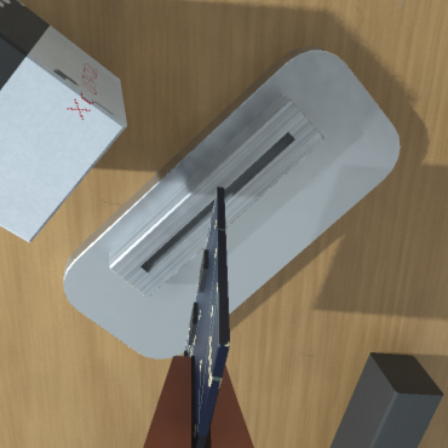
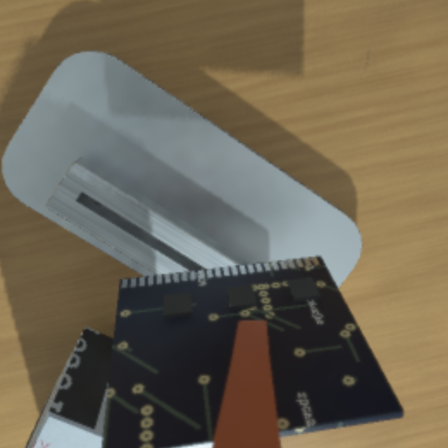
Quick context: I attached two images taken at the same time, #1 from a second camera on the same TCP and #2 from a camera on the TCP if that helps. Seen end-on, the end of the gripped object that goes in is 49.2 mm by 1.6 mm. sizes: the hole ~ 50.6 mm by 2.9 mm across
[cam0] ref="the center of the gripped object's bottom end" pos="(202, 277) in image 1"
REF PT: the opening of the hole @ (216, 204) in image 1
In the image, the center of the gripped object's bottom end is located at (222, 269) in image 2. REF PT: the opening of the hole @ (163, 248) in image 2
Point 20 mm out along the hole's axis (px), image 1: (235, 245)
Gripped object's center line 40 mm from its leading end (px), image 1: (197, 420)
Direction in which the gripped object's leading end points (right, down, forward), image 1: [0.02, -0.39, 0.92]
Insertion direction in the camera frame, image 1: [-0.19, -0.36, 0.92]
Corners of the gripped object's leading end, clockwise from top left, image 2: (122, 278), (318, 255), (318, 260), (123, 284)
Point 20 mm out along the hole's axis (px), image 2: (157, 280)
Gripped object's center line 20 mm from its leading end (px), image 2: (233, 322)
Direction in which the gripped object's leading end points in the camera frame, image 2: [-0.15, -0.39, 0.91]
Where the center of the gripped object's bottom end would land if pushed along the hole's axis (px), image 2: (221, 254)
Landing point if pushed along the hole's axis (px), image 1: (195, 255)
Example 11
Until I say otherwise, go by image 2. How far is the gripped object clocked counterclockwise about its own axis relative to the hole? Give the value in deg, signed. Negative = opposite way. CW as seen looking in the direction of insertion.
38
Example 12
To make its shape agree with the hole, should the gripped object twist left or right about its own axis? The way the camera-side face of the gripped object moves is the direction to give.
Right
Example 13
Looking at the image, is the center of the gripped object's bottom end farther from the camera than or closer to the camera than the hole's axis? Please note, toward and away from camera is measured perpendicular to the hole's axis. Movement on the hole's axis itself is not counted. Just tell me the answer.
Farther
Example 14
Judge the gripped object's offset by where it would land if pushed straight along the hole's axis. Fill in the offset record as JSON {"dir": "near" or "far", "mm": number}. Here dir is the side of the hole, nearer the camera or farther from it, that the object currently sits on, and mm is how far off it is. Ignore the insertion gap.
{"dir": "far", "mm": 1.2}
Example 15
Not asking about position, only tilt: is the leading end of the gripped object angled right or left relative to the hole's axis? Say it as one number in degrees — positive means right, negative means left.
-5
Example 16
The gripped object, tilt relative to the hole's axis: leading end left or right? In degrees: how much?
Left, 5 degrees
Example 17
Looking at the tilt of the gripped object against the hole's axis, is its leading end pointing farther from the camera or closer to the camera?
Closer
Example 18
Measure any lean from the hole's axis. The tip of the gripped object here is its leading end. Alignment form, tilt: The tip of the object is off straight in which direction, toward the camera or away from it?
The tip is off straight by 11° toward the camera.
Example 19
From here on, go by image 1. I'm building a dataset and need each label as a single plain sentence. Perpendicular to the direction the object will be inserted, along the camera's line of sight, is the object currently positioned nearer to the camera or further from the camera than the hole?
It is positioned further from the camera.
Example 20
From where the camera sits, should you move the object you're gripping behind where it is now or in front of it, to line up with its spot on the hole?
In front
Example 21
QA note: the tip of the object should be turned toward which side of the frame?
Left
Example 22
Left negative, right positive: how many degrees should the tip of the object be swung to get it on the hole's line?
-12°
